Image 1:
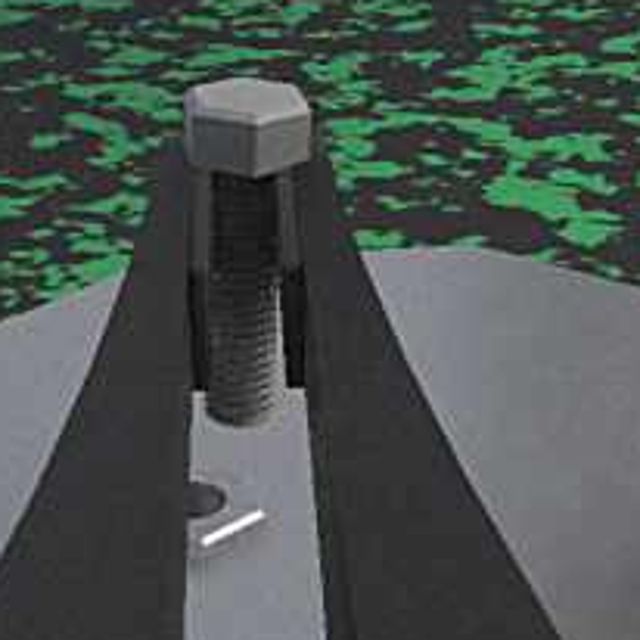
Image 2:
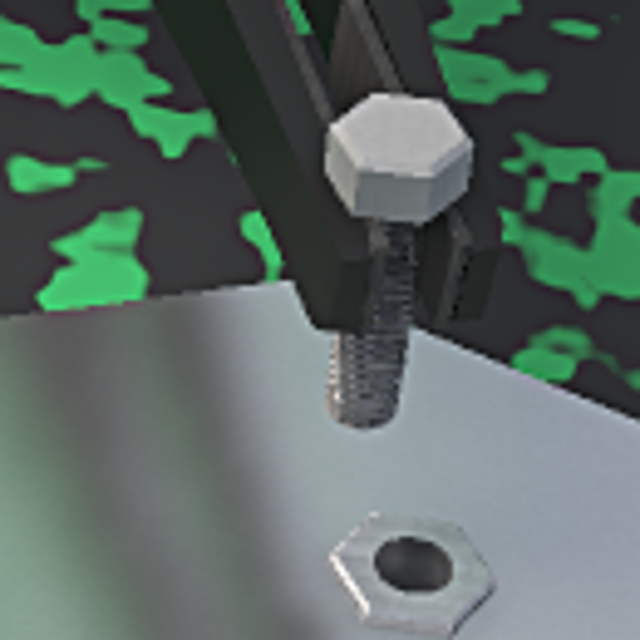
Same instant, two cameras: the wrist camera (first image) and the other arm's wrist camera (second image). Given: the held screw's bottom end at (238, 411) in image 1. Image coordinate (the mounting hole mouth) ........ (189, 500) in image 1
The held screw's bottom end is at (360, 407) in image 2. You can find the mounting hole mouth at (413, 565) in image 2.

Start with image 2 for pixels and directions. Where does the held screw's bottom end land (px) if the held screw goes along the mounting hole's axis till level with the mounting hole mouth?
(336, 510)
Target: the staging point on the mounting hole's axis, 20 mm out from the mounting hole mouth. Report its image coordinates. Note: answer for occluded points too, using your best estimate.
(461, 382)
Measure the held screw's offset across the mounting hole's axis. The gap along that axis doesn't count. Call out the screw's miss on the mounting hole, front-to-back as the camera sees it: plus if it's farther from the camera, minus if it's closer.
+4.3 mm
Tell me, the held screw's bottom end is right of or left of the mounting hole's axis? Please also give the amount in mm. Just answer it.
7.2 mm left
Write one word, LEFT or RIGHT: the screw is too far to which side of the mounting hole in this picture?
LEFT
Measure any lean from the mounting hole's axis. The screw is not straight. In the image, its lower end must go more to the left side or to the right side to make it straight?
left
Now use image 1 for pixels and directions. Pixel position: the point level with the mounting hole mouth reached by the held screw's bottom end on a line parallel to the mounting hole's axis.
(242, 541)
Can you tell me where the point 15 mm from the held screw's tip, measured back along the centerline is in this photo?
(243, 240)
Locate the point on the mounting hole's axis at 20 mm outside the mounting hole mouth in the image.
(182, 281)
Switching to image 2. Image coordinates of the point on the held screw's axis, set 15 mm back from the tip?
(383, 259)
